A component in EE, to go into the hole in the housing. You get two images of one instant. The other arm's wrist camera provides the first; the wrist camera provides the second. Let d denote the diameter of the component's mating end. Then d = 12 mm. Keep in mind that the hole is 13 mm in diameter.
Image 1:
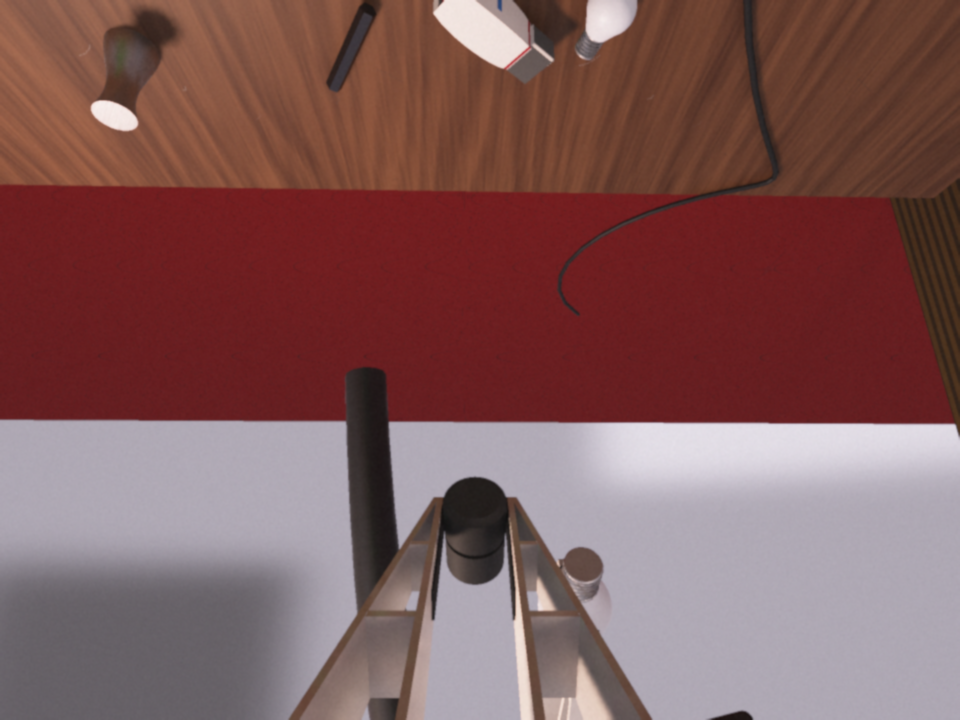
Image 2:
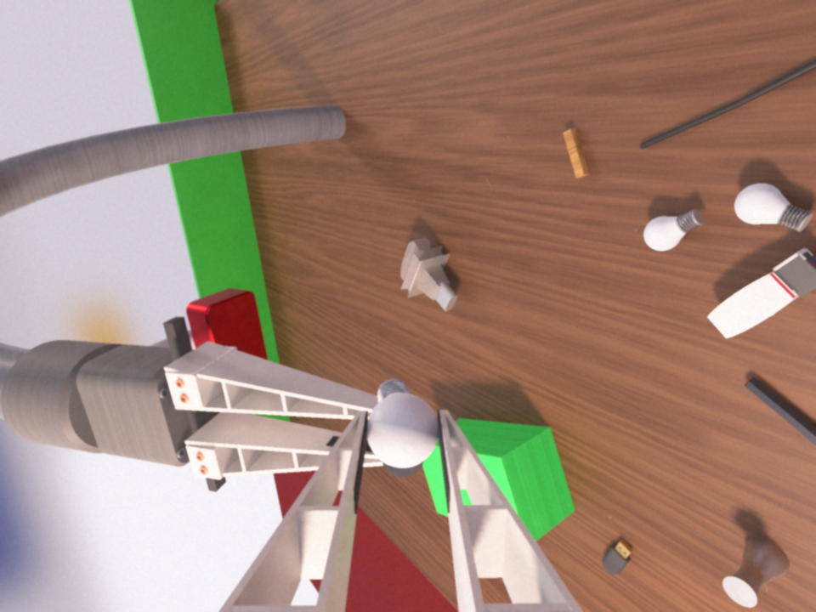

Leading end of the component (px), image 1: [583, 564]
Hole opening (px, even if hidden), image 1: [475, 559]
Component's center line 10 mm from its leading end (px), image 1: [580, 580]
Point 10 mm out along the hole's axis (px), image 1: [475, 577]
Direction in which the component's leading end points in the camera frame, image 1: [-0.01, -0.74, -0.67]
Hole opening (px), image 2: [403, 460]
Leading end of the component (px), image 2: [392, 392]
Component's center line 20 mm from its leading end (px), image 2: [400, 419]
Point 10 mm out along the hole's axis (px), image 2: [405, 476]
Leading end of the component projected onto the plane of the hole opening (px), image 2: [392, 390]
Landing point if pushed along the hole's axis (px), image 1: [583, 562]
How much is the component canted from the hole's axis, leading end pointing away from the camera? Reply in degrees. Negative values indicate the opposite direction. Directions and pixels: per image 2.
+1
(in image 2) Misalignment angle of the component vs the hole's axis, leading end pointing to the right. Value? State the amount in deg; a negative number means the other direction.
-4
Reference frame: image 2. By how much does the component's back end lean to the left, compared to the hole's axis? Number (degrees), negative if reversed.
-4
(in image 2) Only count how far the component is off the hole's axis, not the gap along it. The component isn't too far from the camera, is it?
No, it isn't.
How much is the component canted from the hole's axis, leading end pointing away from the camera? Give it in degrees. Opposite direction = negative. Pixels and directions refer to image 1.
-4
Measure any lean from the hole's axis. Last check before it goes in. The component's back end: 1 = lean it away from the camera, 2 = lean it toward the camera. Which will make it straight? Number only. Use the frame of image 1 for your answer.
2
